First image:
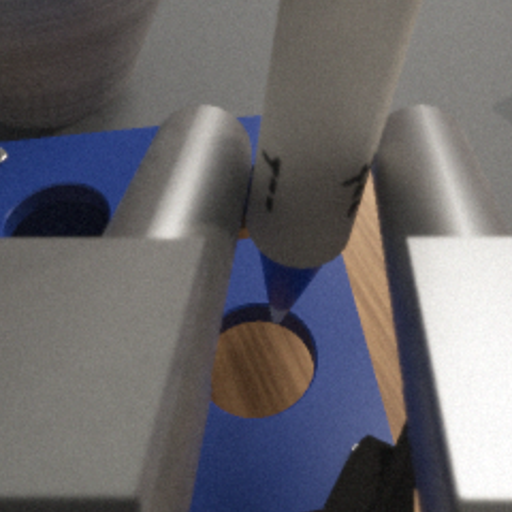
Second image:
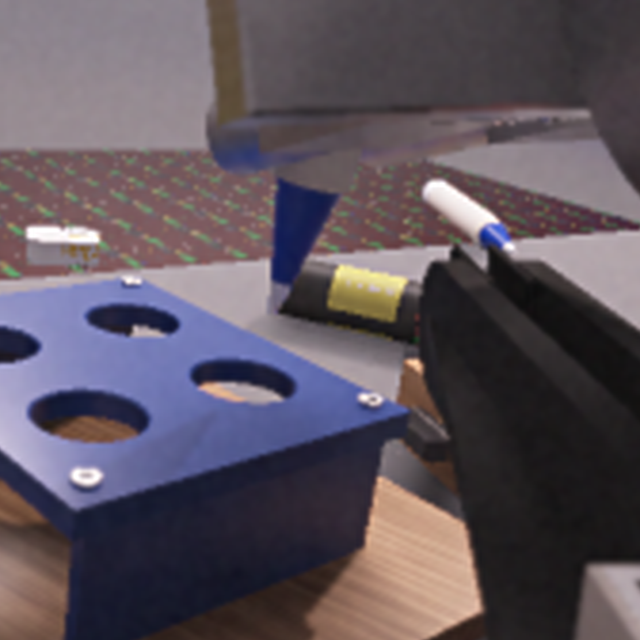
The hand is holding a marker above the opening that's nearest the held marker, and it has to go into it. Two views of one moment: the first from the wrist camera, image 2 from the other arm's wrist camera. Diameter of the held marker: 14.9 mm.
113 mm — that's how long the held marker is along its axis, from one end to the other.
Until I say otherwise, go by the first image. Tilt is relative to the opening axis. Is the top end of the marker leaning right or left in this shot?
Right.

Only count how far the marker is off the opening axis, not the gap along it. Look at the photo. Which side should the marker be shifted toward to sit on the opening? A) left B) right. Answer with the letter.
A

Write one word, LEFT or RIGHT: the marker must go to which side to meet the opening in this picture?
LEFT

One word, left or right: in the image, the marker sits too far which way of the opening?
right

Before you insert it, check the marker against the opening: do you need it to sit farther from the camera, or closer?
Farther

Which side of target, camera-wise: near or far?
Near.

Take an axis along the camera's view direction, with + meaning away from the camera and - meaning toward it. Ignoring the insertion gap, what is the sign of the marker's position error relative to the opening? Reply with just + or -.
-

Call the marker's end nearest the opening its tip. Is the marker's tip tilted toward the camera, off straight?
No.

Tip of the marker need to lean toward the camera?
Yes
